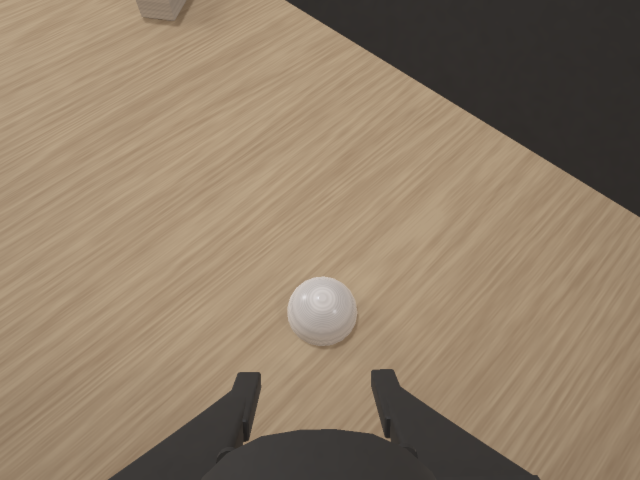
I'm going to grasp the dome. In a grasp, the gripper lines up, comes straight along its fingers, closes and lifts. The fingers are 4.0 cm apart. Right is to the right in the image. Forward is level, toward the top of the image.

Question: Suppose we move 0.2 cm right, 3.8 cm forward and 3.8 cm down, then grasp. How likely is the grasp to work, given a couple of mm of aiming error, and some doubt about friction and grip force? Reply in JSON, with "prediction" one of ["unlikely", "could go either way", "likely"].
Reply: {"prediction": "could go either way"}

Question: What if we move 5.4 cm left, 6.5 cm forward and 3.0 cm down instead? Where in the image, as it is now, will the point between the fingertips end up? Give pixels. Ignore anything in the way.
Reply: [208, 260]

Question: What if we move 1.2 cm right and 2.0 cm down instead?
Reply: [345, 390]

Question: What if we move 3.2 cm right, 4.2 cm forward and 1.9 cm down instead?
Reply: [386, 292]

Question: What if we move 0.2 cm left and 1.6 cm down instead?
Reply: [310, 388]

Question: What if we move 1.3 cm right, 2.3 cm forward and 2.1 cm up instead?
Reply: [353, 297]

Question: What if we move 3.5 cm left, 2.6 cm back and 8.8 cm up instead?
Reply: [92, 422]
